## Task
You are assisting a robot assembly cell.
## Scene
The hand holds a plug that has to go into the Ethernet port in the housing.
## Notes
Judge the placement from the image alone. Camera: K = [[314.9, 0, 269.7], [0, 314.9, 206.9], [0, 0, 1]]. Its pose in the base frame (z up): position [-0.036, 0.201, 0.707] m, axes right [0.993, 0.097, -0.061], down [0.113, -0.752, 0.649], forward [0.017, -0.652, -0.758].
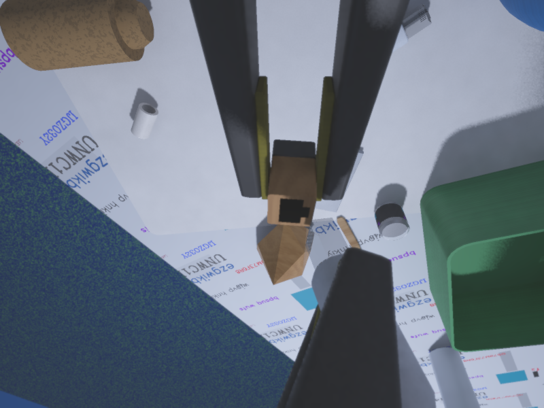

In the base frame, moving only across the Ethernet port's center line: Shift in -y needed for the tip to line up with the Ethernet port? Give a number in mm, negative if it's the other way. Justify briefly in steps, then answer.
Move right ≈ -8.4 mm, along [0.99, 0.16, 0.03]
Move away from the camera ≈ -5.3 mm, along [0.16, -0.97, -0.20]
y: -8.4 × 0.16 + -5.3 × -0.97 = 3.8 mm
Answer: -3.8

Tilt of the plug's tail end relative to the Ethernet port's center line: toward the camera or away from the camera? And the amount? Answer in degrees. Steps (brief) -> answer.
Tip at (318, 231)
10 mm back along its center line: (329, 257)
If it were straight, that would be at (318, 260)
The difference has a component of 2.1 px toward the camera
At about 1.72 px/mm, that's 2.1 / 1.72 = 1.2 mm
Its tail end leans asin(1.2 / 10) = 7° that way, so its tip points away from the camera
Answer: Toward, 7°

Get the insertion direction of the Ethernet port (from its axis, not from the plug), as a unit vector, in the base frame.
[0.00, 0.20, -0.98]

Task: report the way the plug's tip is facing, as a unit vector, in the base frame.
[-0.28, 0.02, -0.96]

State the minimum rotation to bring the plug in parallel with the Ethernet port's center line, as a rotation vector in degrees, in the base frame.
[10, -16, -3]

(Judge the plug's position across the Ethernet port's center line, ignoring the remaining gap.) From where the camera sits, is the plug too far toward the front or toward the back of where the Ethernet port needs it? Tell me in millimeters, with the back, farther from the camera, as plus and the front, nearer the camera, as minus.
+5.3 mm

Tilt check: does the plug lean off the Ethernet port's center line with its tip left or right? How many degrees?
Left, 18°

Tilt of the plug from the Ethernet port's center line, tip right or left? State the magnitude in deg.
Left, 18°
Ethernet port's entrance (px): (290, 211)
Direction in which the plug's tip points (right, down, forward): [-0.22, -0.67, 0.71]
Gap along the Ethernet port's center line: 3.6 mm
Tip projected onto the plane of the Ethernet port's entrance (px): (317, 222)
